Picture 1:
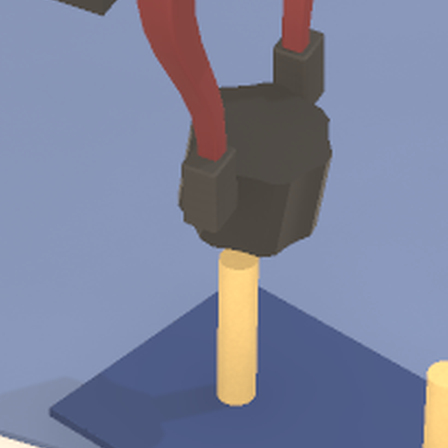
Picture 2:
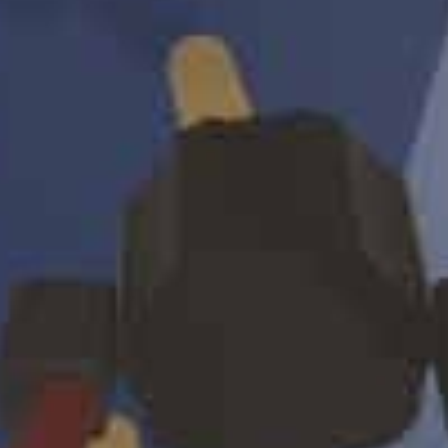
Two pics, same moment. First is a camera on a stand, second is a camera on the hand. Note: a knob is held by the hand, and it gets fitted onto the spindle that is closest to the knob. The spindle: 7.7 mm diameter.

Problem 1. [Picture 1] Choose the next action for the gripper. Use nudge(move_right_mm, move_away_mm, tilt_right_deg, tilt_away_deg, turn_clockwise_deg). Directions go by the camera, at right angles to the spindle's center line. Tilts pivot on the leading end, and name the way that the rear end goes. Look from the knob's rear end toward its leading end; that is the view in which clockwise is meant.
nudge(-1.6, -1.2, -7, 9, 0)
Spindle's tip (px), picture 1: (239, 257)
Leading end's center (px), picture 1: (248, 205)
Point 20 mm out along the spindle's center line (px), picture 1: (240, 174)
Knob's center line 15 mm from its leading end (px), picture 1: (259, 150)
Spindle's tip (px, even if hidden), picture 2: (233, 174)
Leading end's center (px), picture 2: (267, 229)
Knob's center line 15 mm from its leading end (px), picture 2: (276, 330)
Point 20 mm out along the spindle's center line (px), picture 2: (259, 261)
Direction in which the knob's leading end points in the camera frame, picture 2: [-0.03, -0.54, 0.84]
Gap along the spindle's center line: 11.6 mm
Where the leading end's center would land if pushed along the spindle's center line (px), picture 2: (251, 181)
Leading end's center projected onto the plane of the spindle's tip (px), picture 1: (247, 253)

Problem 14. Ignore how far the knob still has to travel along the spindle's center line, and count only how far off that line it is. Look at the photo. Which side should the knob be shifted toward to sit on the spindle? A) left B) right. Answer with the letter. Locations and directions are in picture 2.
A

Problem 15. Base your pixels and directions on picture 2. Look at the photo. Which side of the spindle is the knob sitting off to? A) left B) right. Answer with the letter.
B
